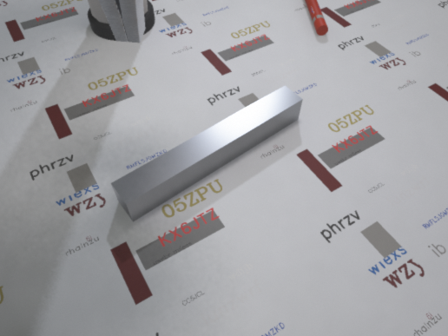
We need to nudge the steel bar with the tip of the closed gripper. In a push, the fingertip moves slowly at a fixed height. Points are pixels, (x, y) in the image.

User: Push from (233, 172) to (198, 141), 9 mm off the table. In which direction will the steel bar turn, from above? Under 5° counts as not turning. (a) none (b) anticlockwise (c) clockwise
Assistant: c
